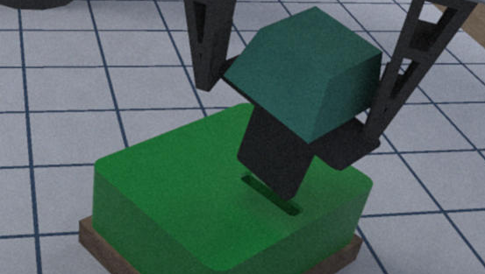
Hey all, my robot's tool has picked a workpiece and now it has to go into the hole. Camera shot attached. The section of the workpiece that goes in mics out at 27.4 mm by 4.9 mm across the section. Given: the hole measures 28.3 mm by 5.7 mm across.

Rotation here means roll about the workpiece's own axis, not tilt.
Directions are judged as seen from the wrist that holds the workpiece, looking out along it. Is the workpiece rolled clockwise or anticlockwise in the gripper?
clockwise
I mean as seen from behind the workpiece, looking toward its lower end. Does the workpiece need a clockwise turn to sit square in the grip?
no
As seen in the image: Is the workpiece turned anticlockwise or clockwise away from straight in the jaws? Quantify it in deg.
clockwise, 24°
